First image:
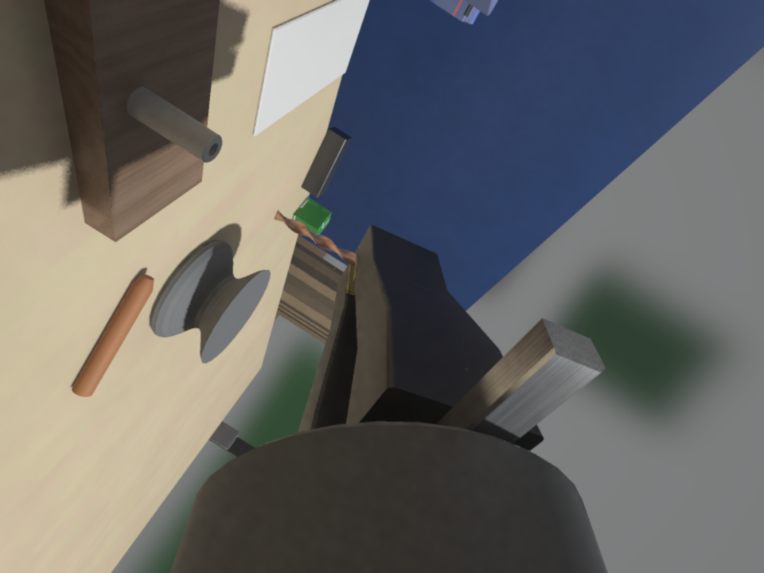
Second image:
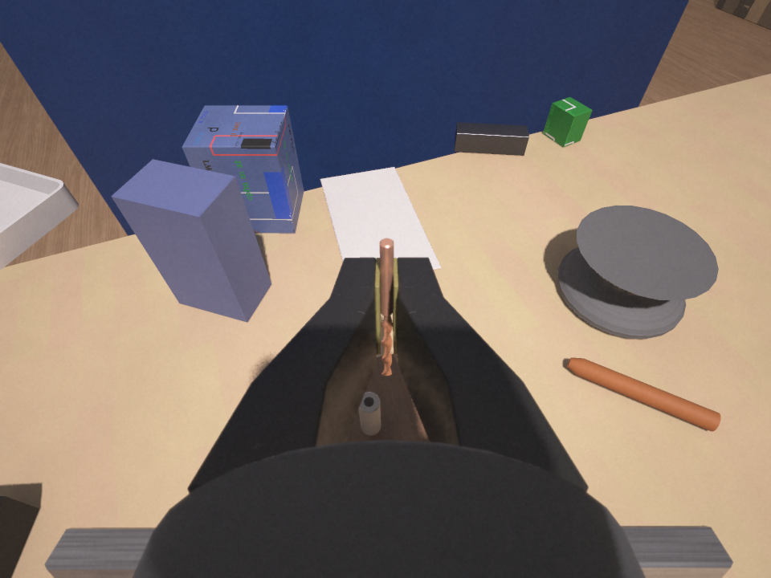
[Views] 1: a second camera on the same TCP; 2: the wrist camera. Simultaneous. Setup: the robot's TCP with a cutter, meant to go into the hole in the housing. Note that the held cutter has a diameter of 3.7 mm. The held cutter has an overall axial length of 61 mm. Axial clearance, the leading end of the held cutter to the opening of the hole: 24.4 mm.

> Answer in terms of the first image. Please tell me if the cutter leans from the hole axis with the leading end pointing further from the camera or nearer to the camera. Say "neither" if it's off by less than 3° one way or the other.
nearer
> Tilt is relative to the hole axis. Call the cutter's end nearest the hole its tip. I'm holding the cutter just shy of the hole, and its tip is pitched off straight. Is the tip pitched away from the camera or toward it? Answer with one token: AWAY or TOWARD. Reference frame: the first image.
TOWARD
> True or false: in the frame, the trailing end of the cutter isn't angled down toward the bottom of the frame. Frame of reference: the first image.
True
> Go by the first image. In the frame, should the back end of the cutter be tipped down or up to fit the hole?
down
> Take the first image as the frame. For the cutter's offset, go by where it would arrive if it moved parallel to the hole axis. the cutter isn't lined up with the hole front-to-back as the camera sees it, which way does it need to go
forward, toward the camera
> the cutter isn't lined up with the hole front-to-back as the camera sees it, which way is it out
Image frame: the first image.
back, away from the camera
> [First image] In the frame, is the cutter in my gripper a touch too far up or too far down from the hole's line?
down
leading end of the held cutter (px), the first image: (276, 214)
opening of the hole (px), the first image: (213, 149)
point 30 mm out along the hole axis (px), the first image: (300, 205)
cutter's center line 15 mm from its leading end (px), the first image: (319, 239)
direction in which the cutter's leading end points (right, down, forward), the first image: [-0.86, -0.50, -0.10]
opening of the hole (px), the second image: (368, 401)
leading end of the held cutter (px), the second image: (386, 373)
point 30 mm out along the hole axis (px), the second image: (365, 365)
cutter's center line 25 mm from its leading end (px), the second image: (386, 330)
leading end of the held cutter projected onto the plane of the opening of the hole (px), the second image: (386, 402)
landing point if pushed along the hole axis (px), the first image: (207, 170)
